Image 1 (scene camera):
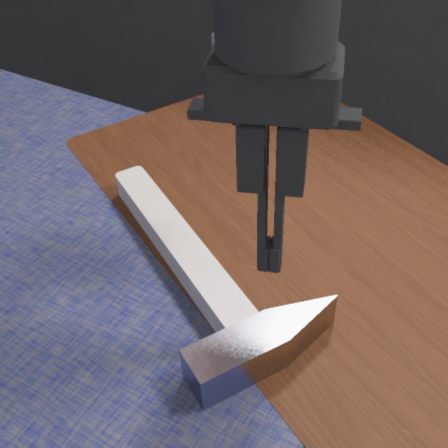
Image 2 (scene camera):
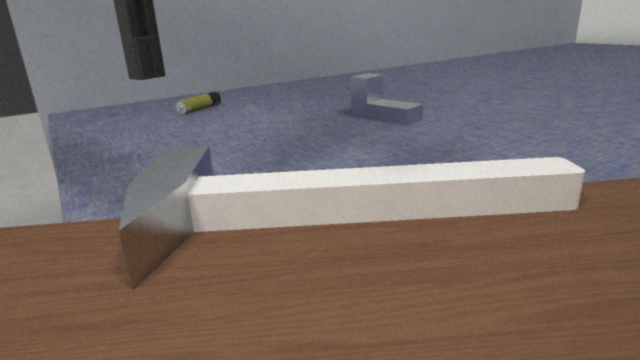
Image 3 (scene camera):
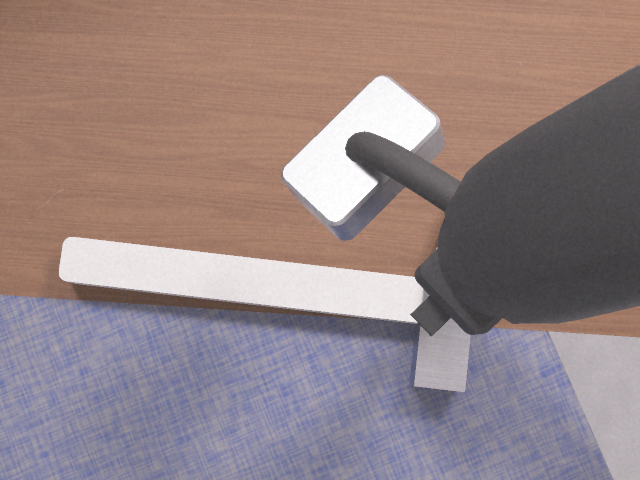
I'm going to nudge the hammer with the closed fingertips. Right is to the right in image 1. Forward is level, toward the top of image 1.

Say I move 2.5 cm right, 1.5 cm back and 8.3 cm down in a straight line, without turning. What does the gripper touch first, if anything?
The hammer
